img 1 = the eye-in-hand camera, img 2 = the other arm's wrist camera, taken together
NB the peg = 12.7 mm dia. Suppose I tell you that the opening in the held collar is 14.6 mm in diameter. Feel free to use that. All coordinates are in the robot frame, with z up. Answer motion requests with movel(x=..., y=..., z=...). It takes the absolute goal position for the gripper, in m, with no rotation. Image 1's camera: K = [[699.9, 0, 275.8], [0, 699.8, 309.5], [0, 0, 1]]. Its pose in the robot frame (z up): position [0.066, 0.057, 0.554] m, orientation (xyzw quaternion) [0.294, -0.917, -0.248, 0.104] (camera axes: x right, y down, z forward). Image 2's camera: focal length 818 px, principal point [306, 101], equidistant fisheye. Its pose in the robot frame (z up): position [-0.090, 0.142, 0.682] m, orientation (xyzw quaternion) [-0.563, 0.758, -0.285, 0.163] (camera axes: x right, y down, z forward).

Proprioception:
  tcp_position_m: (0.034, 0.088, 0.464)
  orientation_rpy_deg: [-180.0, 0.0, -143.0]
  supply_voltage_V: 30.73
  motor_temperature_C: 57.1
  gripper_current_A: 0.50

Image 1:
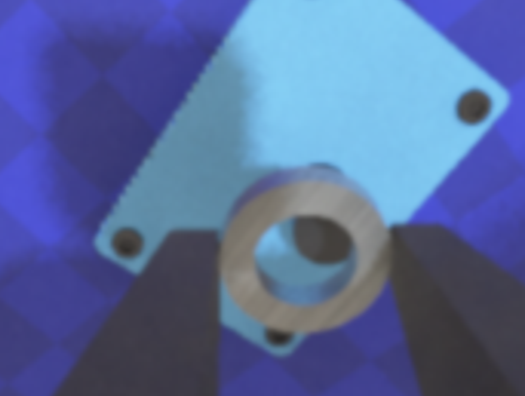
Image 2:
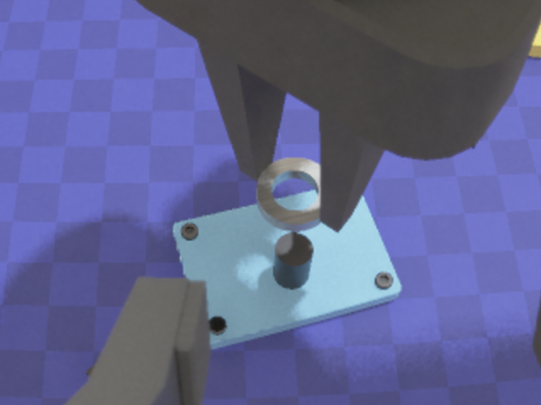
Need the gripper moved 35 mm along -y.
movel(x=0.034, y=0.053, z=0.464)
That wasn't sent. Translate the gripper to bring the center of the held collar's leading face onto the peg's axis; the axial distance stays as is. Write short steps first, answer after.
Now at (0.034, 0.088, 0.464)
Move by (-0.009, 0.002, 0.000)
x: 0.034 - 0.009 = 0.025
y: 0.088 + 0.002 = 0.090
z: 0.464 + 0.000 = 0.464
Final answer: movel(x=0.025, y=0.090, z=0.464)
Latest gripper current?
0.50 A
